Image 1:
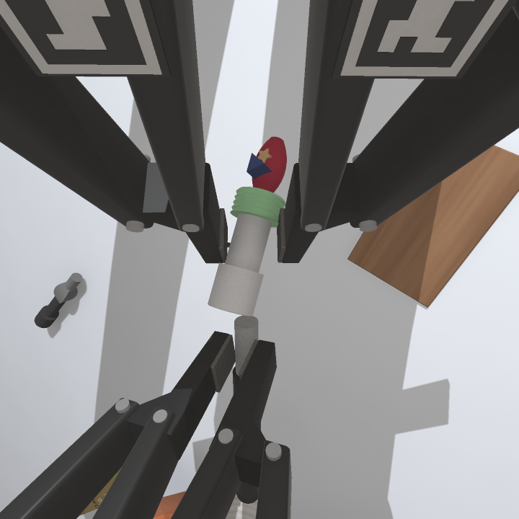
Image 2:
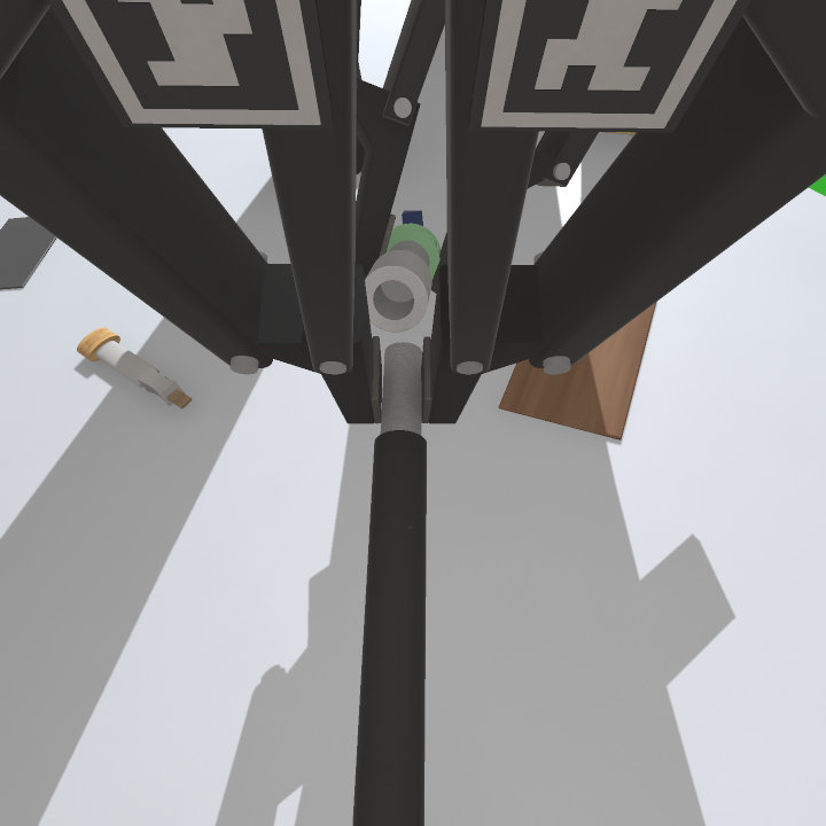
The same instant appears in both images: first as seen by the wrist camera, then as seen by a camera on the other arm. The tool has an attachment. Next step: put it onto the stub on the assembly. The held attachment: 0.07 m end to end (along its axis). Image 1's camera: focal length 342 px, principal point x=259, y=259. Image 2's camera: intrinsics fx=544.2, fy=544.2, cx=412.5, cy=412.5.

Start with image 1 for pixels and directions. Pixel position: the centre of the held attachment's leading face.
x=230, y=310
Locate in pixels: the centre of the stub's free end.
x=246, y=321
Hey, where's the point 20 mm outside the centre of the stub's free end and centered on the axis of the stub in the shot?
x=245, y=278
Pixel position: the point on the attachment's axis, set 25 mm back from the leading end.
x=247, y=247
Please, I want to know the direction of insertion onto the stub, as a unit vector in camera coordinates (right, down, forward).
[0.00, 0.92, 0.39]
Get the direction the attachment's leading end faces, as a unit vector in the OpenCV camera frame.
[-0.26, 0.96, -0.08]
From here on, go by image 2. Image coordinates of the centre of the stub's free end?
x=403, y=353
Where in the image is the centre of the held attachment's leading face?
x=393, y=300
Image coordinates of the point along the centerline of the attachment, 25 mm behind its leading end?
x=404, y=272
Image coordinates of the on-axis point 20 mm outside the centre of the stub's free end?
x=405, y=294
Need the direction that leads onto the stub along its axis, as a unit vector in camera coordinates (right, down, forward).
[-0.02, 0.88, -0.47]
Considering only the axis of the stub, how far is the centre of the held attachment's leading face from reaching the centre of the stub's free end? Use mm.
10.1 mm
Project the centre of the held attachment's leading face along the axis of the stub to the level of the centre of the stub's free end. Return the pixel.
x=392, y=332
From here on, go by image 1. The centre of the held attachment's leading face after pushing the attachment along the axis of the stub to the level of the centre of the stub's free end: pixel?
x=230, y=332
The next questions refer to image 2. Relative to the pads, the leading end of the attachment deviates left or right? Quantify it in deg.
15° left
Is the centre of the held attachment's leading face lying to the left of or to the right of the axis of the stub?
Left
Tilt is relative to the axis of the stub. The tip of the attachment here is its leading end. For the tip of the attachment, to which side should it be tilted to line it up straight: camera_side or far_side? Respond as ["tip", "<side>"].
["tip", "far_side"]
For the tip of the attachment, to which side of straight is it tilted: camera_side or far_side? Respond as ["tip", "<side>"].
["tip", "camera_side"]
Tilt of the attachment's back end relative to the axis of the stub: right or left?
Right
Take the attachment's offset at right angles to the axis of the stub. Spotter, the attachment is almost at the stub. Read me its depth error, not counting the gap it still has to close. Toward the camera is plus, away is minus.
+9.1 mm
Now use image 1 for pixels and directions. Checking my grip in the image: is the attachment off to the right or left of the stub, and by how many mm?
Left, 6.3 mm
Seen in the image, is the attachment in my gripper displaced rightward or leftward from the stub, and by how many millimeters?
Leftward, 6.3 mm
